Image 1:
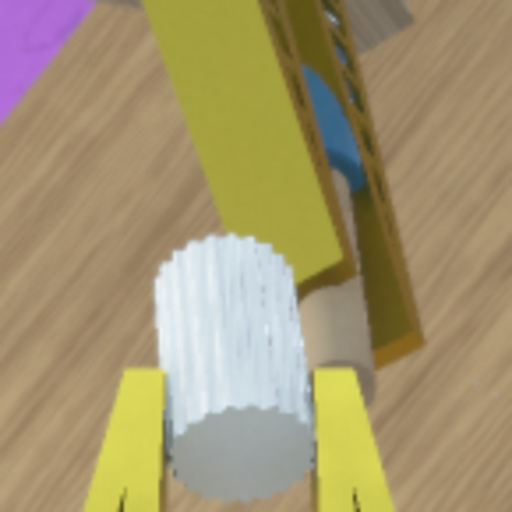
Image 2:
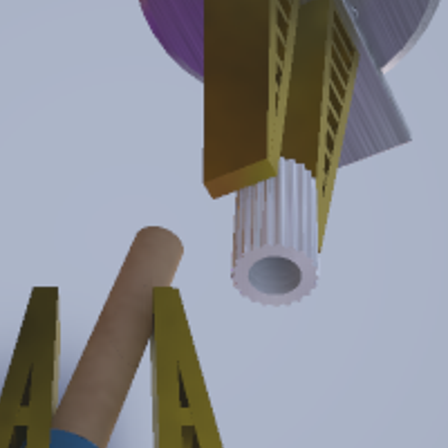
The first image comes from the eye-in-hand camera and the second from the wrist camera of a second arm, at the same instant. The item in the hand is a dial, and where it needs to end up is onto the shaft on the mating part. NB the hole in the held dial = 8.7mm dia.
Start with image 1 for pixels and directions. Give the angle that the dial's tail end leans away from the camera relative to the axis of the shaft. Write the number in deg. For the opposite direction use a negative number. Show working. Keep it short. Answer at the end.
Leading end at (224, 285)
20 mm back along its center line: (240, 431)
If it were straight, that would be at (225, 403)
The difference has a component of 30.7 px farther from the camera
At about 8.39 px/mm, that's 30.7 / 8.39 = 3.7 mm
Its tail end leans asin(3.7 / 20) = 11° that way, so its leading end points closer to the camera
Answer: 11
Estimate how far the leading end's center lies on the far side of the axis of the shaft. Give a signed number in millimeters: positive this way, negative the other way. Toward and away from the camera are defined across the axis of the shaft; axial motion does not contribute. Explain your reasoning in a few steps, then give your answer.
Image 1: leading end at (224, 285), shaft at (338, 390)
Image 2: leading end at (274, 276), shaft at (159, 245)
Let g be the gap along the axis, d the offset away from image 1's camera, and s the offset to the right in image 1
s ≈ -11.5 mm
In image 1 it looks -12.1 mm out along the axis: 0.61 g + 0.79 d + 0.04 s = -12.1
In image 2 it looks 2.8 mm out along the axis: 0.72 g - 0.47 d + 0.5 s = 2.8
Solving: g = 1.5 mm, d = -15.9 mm
Answer: -15.9
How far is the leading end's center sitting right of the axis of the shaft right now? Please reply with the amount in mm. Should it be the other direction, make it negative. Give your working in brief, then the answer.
Leading end at (224, 285), shaft at (338, 390)
Gap along the axis ≈ 1.5 mm
Pushed straight on, it lands at (224, 277)
Its miss has a component of 107.2 px left
Scale that way ≈ 9.33 px/mm
Offset = 107.2 / 9.33 = 11.5 mm
Answer: -11.5
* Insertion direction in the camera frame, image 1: [-0.04, -0.56, 0.83]
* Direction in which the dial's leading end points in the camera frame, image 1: [-0.11, -0.70, 0.71]
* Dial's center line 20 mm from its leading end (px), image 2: (275, 198)
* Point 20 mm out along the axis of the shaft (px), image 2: (190, 170)
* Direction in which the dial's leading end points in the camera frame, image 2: [-0.11, 0.67, -0.74]
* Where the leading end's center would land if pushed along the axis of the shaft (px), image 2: (272, 282)
